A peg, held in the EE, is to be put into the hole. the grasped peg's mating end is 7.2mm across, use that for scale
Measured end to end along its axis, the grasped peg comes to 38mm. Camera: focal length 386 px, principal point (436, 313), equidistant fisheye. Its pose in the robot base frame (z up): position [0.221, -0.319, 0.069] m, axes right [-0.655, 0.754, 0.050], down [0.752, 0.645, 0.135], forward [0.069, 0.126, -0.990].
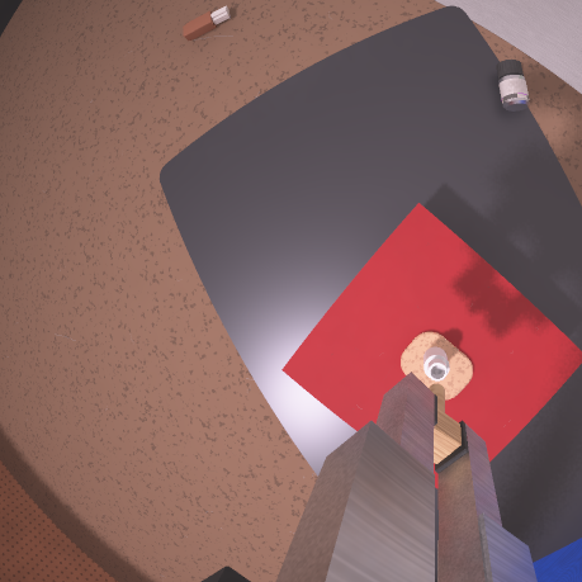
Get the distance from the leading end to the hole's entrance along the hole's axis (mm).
36 mm
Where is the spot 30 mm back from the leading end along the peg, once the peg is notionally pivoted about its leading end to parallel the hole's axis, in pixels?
(440, 417)
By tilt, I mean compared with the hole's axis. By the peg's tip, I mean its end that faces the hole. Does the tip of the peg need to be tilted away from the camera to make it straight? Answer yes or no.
yes
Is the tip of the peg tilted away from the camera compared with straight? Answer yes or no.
no
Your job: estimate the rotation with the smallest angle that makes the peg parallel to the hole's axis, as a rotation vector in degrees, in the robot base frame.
[6, -12, 0]
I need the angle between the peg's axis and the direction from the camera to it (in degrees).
32 degrees
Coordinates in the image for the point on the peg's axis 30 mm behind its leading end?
(435, 433)
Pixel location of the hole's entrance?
(437, 372)
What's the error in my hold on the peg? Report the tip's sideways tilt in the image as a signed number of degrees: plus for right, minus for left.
6°
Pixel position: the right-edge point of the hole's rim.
(444, 370)
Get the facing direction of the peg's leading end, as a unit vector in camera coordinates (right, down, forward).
[0.01, -0.35, 0.94]
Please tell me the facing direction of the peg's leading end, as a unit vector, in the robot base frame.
[-0.21, -0.10, -0.97]
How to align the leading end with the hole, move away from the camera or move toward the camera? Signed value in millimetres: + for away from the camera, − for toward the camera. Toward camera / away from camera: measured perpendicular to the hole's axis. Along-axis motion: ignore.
3
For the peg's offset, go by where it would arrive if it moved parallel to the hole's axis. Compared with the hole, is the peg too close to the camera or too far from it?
Too close
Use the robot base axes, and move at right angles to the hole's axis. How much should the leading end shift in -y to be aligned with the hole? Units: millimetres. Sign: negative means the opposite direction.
-3
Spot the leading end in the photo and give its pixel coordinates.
(436, 390)
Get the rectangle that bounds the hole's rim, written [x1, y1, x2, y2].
[430, 365, 445, 379]
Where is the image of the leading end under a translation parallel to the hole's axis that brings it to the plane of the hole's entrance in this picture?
(433, 367)
